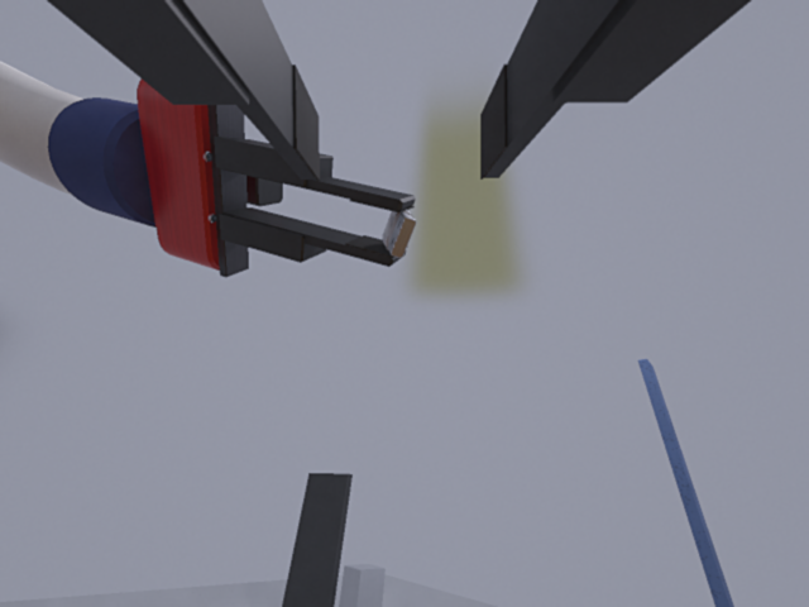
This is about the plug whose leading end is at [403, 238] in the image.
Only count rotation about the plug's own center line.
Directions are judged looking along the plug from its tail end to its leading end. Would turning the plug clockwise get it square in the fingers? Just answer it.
yes
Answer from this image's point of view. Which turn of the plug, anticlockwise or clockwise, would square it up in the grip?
anticlockwise
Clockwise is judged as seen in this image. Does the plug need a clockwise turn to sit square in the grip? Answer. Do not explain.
no
